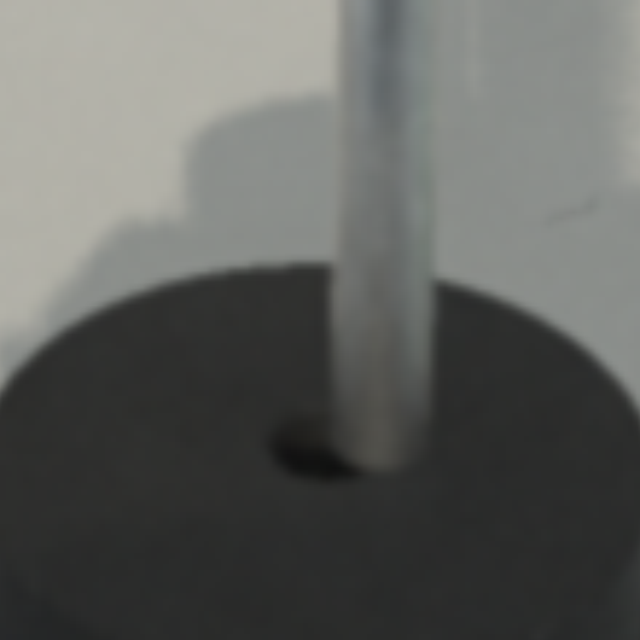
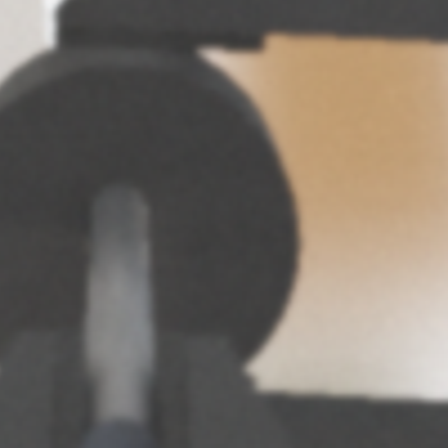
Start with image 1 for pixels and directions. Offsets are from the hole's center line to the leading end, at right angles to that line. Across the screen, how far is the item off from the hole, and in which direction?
2.9 mm to the right
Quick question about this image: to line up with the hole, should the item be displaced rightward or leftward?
It should be displaced leftward.
